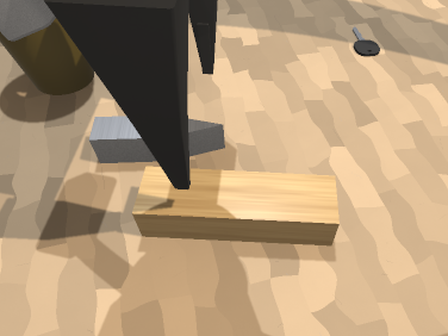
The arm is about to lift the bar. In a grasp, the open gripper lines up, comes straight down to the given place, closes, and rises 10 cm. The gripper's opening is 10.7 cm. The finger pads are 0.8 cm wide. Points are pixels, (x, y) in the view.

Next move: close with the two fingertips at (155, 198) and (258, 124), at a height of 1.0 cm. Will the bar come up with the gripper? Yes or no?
No
